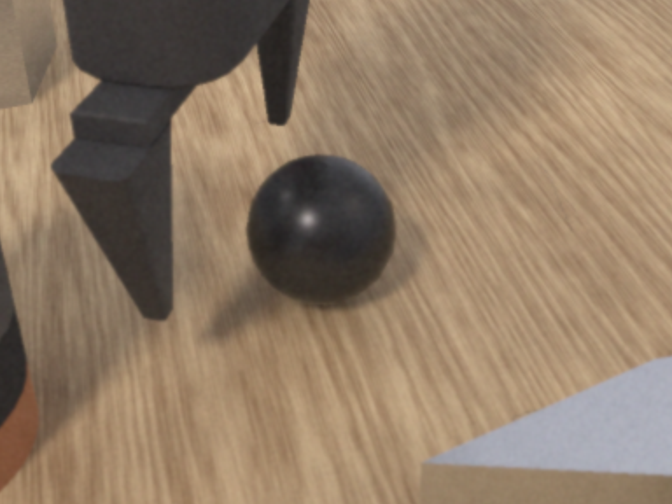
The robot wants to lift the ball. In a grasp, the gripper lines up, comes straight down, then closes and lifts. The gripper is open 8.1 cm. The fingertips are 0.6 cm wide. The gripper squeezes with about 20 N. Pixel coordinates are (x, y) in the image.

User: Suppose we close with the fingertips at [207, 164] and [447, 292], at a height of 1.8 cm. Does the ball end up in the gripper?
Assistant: Yes.
